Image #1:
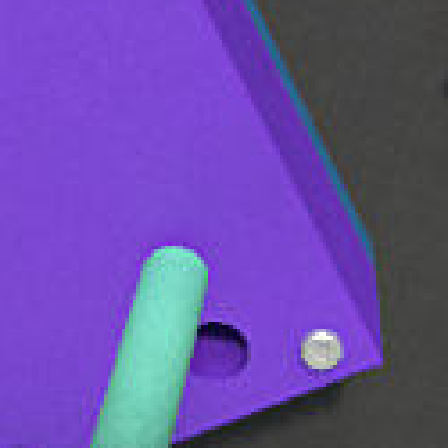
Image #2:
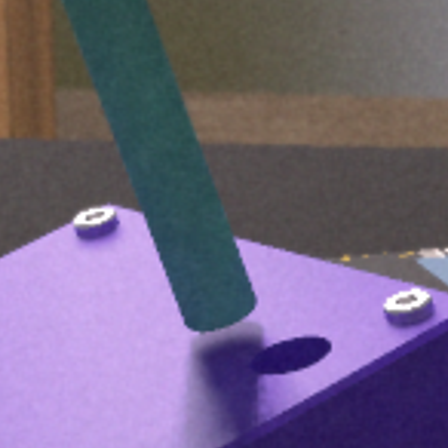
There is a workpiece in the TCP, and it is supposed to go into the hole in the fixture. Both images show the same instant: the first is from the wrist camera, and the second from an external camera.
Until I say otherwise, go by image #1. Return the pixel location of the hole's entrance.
(215,351)
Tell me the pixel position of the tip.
(175,275)
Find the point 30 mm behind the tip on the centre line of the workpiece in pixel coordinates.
(131,441)
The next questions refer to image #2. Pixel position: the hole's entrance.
(291,355)
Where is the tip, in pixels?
(220,311)
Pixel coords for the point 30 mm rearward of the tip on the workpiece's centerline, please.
(120,44)
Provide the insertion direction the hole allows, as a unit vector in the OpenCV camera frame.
[0.19, 0.91, 0.37]
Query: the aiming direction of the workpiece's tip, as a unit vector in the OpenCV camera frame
[0.25, 0.86, 0.44]
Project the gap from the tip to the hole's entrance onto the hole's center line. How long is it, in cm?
0.20 cm
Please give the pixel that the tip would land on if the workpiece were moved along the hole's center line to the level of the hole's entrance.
(225,329)
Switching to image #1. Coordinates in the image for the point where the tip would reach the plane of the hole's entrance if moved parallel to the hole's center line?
(176,267)
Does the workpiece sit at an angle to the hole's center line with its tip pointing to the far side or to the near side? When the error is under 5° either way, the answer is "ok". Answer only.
ok
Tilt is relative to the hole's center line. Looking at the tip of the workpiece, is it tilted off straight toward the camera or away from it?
Toward
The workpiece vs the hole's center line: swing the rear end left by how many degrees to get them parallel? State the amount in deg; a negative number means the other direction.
-4.5
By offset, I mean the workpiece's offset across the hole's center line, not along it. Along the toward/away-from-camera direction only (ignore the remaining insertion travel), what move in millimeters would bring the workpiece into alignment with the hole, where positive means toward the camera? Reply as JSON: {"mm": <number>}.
{"mm": -10.6}
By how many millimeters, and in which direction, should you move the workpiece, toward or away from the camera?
10.6 mm away from the camera
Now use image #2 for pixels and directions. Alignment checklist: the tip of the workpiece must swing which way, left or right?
left
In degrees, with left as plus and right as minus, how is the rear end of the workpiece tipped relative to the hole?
+4.4°
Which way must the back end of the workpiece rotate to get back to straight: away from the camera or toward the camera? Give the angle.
Away from the camera, 3.5°
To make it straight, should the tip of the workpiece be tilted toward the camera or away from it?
The tip should be tilted 3.5° toward the camera.
